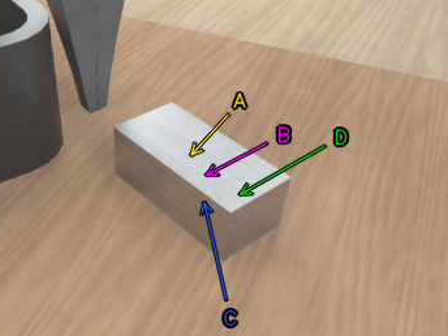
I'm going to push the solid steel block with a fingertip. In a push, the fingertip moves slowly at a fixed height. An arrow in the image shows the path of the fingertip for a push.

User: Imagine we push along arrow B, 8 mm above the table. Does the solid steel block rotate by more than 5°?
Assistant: No.
